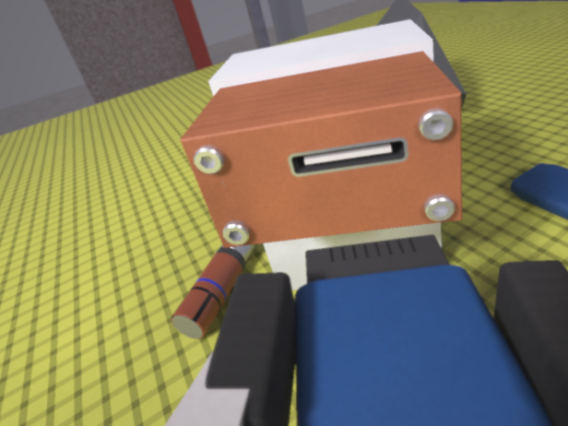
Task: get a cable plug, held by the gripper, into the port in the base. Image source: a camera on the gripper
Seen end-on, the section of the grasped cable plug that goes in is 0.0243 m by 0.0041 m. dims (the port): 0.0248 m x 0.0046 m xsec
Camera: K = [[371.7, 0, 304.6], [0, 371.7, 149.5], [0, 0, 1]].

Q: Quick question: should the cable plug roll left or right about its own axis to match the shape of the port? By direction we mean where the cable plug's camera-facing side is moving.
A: left

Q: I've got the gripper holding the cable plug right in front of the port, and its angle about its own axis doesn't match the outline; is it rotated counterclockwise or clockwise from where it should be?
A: It's rotated 4° clockwise from where it should be.

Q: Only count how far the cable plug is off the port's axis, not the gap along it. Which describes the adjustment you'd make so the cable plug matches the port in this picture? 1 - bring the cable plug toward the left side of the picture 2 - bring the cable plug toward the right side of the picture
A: 1

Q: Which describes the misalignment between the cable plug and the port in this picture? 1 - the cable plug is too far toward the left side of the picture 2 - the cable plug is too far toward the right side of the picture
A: 2

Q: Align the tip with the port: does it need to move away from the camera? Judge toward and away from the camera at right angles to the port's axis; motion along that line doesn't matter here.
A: no

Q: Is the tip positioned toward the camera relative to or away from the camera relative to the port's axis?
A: away
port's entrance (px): (347, 157)
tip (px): (369, 249)
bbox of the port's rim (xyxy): [290, 140, 405, 174]
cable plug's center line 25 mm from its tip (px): (406, 385)
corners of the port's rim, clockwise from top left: (290, 157), (403, 140), (405, 158), (295, 174)
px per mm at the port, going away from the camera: 3.9
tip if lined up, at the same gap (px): (351, 209)
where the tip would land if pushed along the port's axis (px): (362, 192)
